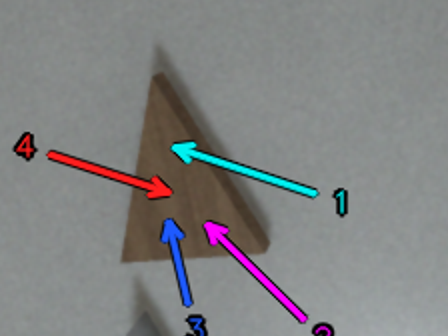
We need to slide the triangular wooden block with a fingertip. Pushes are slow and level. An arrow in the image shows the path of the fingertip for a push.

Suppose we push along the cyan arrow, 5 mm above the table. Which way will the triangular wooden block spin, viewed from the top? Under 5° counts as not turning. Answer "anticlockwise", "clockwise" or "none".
anticlockwise
